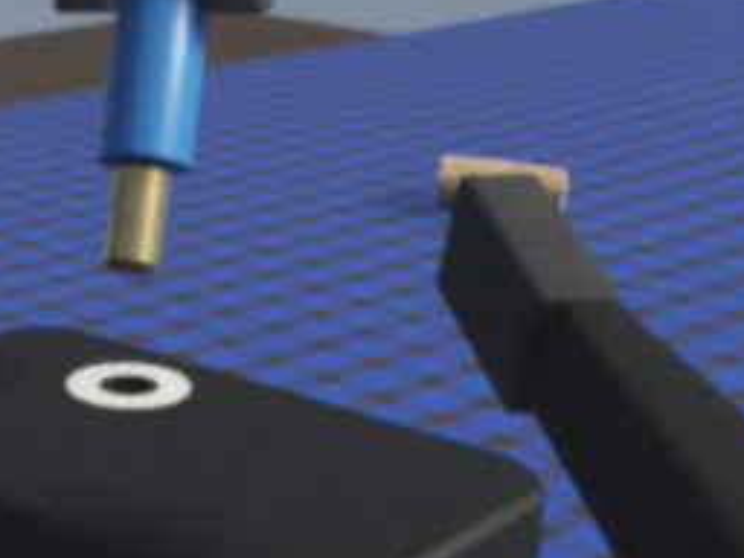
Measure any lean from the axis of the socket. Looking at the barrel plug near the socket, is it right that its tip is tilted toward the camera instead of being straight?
Yes

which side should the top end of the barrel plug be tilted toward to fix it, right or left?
left
